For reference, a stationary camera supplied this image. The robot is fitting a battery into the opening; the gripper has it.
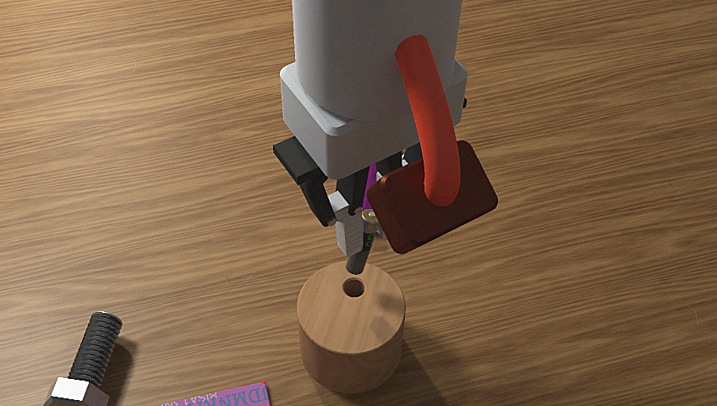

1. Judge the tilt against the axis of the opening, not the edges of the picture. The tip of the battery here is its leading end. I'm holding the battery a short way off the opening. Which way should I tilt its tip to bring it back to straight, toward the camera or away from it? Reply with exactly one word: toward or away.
away
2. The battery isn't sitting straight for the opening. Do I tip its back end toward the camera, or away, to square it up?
Toward
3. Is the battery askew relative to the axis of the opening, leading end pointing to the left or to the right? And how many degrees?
11 deg left
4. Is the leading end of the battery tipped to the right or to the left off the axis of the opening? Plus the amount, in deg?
11 deg left
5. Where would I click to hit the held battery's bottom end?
[354, 268]
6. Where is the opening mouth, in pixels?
[354, 287]
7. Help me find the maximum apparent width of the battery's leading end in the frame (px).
18
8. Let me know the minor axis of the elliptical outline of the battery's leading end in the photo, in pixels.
13
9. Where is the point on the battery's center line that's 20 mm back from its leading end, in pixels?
[362, 244]
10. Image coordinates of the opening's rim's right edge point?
[364, 287]
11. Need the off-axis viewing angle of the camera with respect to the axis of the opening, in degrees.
33
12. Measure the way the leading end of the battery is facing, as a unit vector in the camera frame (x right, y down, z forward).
[-0.21, 0.69, 0.69]
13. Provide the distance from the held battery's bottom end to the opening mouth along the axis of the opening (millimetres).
20
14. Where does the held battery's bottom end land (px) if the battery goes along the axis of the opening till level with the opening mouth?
[354, 287]
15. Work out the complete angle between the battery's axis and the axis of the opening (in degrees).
14
